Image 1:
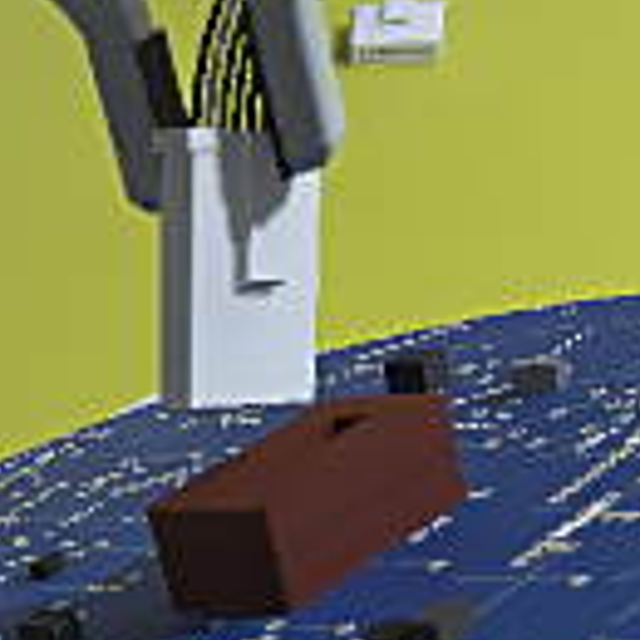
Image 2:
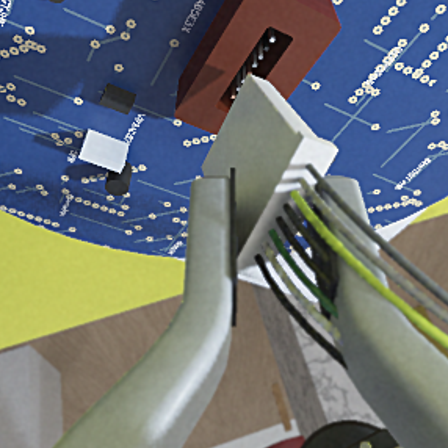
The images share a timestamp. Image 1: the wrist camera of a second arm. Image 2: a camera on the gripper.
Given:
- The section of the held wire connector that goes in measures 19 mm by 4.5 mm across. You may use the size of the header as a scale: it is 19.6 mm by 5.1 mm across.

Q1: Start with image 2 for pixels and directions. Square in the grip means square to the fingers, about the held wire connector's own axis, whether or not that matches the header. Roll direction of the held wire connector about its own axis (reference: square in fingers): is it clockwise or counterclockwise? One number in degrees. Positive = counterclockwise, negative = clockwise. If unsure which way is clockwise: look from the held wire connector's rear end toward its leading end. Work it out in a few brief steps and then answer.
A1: Across its leading end, its midline runs from (211, 171) to (259, 77)
Square in the fingers, that would run from (234, 173) to (235, 73)
So it's rolled about 26° clockwise
=> -26
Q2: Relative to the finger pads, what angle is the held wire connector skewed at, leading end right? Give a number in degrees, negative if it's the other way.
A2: -12
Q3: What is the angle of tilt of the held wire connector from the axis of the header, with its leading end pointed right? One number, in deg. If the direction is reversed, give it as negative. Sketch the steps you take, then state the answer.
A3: Leading end at (234, 125)
20 mm back along its center line: (267, 186)
If it were straight, that would be at (236, 217)
The difference has a component of 32.6 px right
At about 7.2 px/mm, that's 32.6 / 7.2 = 4.5 mm
Its rear end leans asin(4.5 / 20) = 13° that way, so its leading end points left
=> -13
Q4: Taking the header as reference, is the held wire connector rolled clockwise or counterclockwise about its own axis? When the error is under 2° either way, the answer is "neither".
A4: neither
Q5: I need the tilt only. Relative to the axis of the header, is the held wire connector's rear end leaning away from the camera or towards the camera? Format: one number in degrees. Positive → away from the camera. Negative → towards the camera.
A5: -14
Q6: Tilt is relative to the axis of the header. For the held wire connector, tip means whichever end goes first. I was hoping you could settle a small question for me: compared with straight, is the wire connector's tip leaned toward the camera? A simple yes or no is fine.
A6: No
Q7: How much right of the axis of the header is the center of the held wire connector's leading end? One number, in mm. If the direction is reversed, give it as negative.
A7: -3.5
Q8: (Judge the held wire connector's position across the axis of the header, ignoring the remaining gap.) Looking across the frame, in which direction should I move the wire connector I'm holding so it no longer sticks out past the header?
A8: To the right.
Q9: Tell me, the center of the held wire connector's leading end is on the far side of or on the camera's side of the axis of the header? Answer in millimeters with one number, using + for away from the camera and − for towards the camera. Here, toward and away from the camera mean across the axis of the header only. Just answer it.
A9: 5.5
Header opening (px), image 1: (295, 450)
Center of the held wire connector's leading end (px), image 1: (237, 406)
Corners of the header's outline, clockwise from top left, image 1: (217, 486), (334, 416), (371, 414), (254, 486)
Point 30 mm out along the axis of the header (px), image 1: (223, 164)
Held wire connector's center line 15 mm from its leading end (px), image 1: (240, 253)
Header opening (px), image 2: (252, 74)
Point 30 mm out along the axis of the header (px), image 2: (262, 204)
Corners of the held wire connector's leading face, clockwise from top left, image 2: (247, 72), (270, 82), (222, 174), (200, 167)
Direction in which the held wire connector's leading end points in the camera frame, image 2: [-0.21, -0.37, 0.91]
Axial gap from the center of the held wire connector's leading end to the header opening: 7.3 mm
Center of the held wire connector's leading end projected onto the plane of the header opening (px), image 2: (234, 100)
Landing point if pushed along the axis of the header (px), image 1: (255, 474)
